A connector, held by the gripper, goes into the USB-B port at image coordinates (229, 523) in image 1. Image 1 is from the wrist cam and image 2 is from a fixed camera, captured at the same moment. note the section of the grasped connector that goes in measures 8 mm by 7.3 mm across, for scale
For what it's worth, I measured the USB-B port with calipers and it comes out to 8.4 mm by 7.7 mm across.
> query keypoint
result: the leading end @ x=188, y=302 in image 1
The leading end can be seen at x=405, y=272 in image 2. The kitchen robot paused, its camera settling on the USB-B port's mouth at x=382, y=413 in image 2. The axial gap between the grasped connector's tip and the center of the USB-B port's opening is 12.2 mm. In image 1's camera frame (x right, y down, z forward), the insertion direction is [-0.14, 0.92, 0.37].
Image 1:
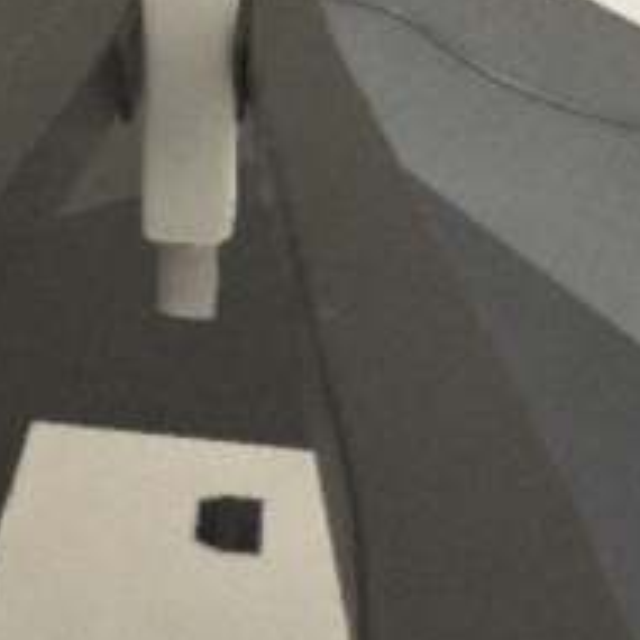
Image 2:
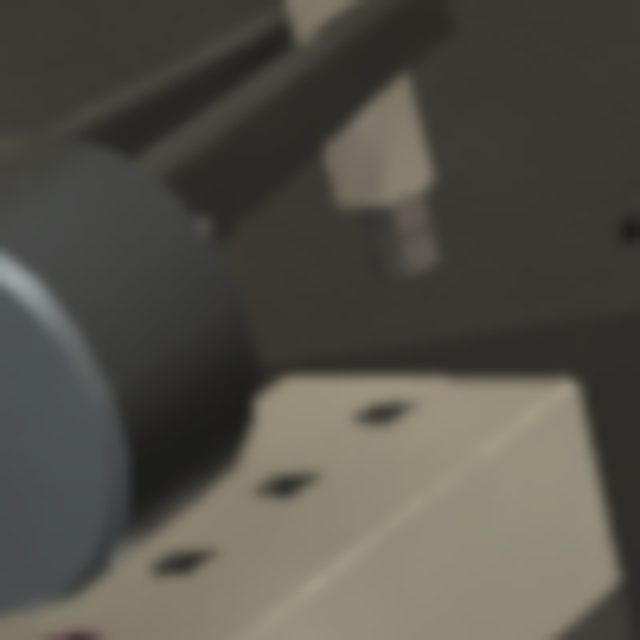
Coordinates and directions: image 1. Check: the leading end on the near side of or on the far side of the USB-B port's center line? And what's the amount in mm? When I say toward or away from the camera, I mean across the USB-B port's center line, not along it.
24 mm to the far side

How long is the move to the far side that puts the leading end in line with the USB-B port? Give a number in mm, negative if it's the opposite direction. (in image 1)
-24

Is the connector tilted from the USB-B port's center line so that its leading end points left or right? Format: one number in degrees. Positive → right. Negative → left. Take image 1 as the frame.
+5

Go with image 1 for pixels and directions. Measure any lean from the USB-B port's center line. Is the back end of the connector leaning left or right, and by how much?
Left, 5°

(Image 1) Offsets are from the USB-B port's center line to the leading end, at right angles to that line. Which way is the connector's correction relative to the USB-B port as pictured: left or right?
Right

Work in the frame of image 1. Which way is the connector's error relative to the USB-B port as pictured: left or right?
Left

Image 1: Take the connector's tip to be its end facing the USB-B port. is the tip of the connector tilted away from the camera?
no

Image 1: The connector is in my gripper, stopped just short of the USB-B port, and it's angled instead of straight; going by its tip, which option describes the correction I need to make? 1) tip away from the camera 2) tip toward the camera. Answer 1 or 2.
1

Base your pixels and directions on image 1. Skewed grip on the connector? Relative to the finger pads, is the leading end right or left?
Left
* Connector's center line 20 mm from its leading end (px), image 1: x=190, y=164
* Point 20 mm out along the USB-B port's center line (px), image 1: x=250, y=386
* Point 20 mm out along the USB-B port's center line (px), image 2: x=353, y=284
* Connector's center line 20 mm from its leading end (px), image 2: x=373, y=144
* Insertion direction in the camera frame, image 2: [0.22, 0.95, 0.21]
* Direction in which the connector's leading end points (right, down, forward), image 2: [0.25, 0.97, 0.08]
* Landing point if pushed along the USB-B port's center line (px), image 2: x=422, y=348
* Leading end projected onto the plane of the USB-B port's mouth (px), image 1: x=180, y=376

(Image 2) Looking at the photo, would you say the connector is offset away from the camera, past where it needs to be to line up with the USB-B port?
Yes

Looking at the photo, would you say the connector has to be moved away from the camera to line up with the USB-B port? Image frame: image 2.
No
